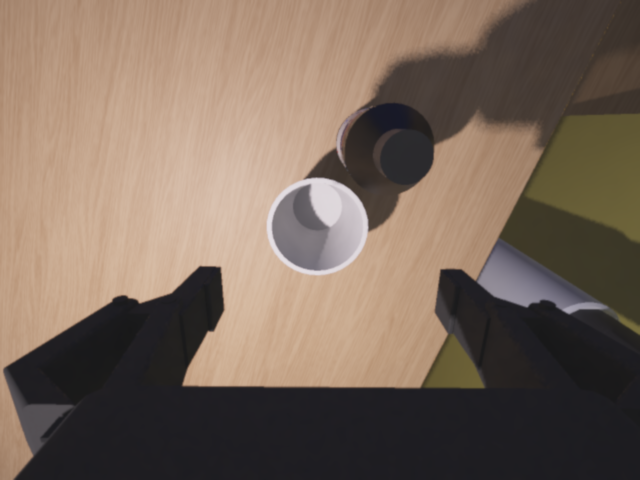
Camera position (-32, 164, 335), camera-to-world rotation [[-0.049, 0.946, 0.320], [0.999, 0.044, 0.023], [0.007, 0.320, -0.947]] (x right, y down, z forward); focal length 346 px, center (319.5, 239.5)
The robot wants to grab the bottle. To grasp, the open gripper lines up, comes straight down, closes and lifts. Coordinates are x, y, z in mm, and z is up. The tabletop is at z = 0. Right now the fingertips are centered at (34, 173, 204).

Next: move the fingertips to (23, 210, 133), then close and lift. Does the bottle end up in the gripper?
No
